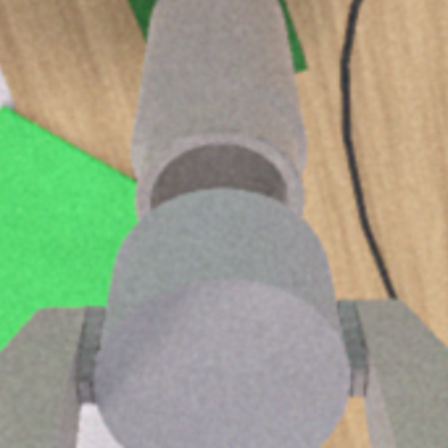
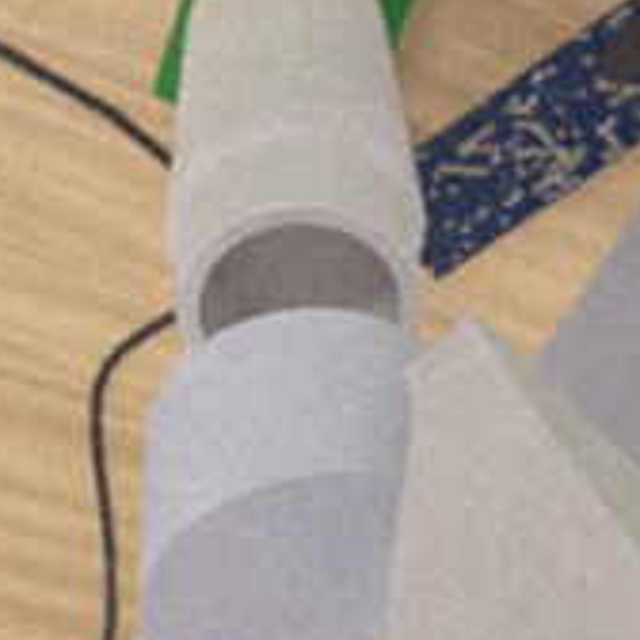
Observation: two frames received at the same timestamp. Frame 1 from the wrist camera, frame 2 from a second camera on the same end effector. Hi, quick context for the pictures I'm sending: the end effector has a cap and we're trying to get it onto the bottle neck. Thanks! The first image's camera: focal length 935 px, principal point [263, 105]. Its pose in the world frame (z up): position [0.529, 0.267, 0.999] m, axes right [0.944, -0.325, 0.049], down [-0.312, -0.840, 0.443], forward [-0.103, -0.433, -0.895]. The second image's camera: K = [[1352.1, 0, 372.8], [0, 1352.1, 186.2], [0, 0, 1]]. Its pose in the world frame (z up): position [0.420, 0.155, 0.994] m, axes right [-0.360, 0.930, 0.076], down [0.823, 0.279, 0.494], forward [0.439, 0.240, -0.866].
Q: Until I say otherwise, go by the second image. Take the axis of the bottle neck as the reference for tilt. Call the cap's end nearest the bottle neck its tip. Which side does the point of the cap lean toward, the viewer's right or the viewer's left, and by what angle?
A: The viewer's left, 2°
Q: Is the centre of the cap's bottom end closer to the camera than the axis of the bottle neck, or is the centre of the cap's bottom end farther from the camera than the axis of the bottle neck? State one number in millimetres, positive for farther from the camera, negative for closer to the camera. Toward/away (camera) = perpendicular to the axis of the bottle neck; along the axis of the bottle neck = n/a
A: 0.1
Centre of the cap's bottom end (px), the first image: [221, 283]
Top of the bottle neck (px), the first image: [220, 204]
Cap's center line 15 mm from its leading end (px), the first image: [222, 349]
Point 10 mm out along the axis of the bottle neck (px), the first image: [220, 239]
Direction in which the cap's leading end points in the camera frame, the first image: [-0.05, -0.39, 0.92]
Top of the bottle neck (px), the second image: [300, 310]
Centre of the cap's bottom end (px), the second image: [306, 434]
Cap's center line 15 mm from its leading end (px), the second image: [318, 546]
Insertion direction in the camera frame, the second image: [-0.08, -0.49, 0.87]
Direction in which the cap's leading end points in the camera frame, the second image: [-0.12, -0.52, 0.85]
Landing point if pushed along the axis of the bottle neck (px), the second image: [299, 310]
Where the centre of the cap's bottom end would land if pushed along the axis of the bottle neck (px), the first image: [220, 204]
